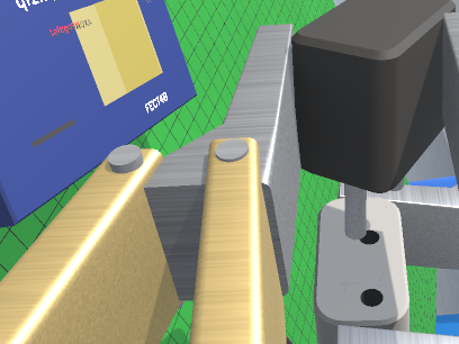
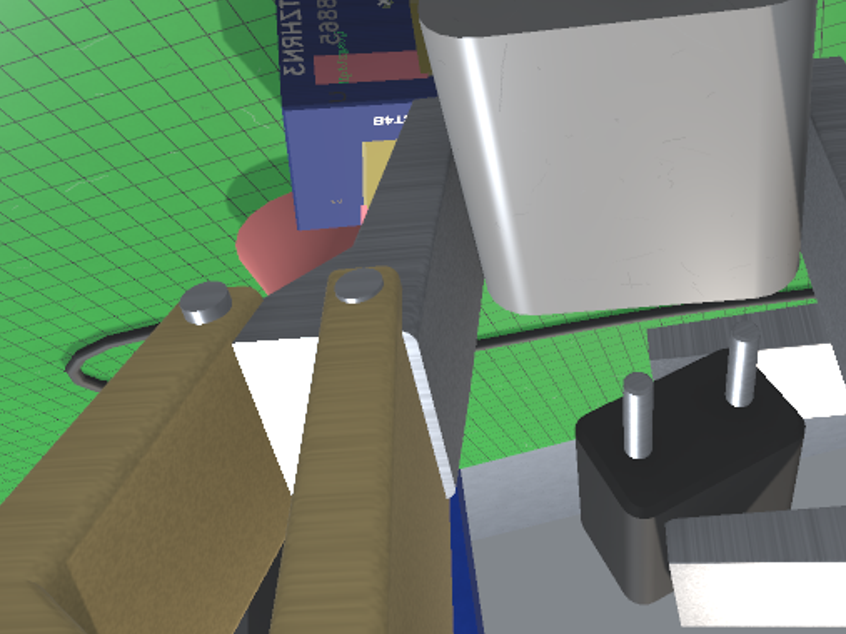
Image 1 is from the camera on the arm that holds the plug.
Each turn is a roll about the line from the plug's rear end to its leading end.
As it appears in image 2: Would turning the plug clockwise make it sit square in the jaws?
Yes
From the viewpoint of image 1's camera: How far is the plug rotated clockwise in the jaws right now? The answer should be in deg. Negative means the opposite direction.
28.0
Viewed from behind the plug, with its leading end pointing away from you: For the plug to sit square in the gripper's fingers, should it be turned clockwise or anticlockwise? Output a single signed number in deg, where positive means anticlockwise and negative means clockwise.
28.0
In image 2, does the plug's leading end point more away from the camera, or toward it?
Toward
